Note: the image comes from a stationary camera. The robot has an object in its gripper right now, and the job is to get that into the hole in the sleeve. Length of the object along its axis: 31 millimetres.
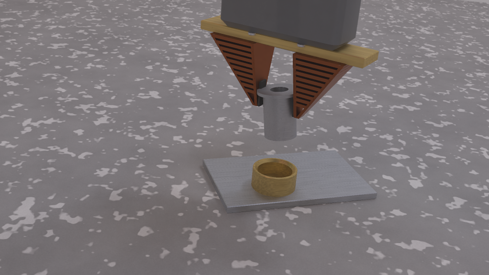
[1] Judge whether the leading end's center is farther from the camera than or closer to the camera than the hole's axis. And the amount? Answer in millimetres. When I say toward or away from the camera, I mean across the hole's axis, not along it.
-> 5 mm closer
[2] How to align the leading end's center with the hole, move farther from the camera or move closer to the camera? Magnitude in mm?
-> 5 mm farther
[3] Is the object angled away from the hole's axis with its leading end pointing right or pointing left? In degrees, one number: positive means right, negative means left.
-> 7
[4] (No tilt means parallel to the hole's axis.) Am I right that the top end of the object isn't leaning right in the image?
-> Yes
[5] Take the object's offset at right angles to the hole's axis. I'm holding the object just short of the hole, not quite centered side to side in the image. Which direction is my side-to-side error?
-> Rightward.
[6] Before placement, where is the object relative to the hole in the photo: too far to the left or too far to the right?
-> It's too far to the right.
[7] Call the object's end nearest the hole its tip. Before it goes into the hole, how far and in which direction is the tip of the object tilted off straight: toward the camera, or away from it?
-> 4° toward the camera
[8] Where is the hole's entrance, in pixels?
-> [275, 167]
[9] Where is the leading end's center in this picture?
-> [280, 135]
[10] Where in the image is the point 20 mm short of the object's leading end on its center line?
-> [279, 106]
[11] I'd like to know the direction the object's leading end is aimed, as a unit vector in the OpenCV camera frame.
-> [0.05, 0.94, 0.35]
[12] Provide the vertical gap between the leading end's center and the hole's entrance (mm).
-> 27
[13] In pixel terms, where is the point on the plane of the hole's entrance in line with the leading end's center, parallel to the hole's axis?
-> [276, 171]
